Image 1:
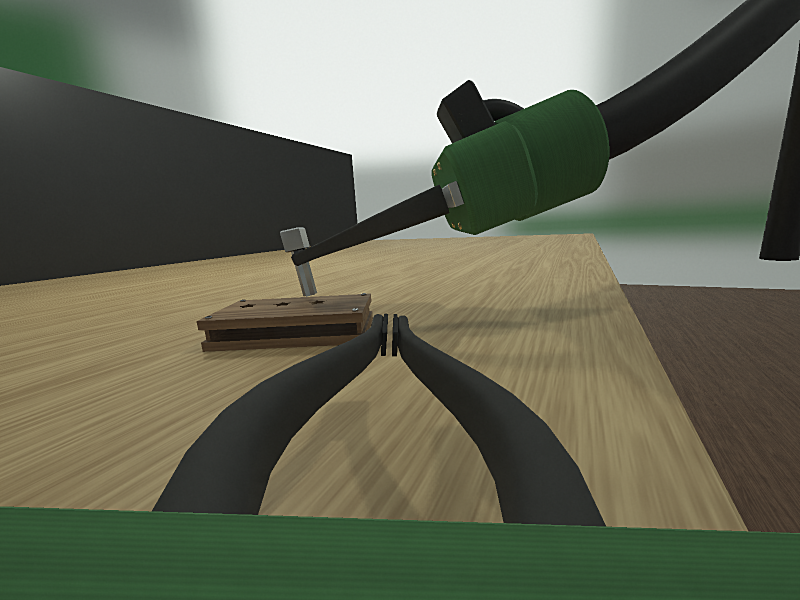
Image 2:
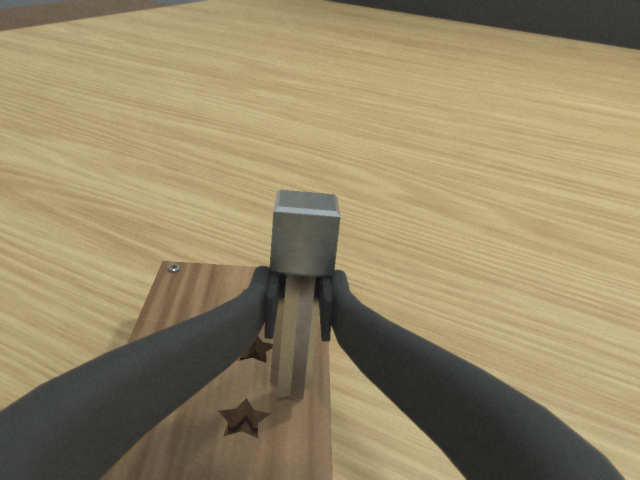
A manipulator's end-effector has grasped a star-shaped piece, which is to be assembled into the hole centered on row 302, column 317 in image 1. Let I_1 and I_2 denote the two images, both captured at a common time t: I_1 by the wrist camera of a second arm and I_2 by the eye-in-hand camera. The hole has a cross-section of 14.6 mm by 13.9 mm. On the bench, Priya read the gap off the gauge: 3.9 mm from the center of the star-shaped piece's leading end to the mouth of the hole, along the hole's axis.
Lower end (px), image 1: (310, 294)
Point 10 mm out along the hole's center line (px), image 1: (315, 290)
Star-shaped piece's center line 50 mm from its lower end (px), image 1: (294, 235)
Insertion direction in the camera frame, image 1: [0.06, 0.97, 0.23]
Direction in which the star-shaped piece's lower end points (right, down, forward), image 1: [0.21, 0.96, 0.21]
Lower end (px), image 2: (290, 387)
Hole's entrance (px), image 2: (243, 418)
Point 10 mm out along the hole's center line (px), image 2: (243, 391)
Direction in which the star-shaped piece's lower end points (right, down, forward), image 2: [-0.09, 0.93, 0.37]
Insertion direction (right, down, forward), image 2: [-0.08, 0.86, 0.51]
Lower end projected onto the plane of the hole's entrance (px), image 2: (289, 397)
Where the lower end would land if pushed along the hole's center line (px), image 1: (311, 299)
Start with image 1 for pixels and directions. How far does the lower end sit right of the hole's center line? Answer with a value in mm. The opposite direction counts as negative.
-5
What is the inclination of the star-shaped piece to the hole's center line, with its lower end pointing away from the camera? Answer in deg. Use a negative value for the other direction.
-3
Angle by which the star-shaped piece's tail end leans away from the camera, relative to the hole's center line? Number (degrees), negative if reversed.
3
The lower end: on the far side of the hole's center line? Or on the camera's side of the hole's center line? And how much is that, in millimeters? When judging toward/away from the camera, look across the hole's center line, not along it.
Far side, 14 mm
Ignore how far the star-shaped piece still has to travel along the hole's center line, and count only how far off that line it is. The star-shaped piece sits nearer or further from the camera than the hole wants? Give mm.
Further, 14 mm.
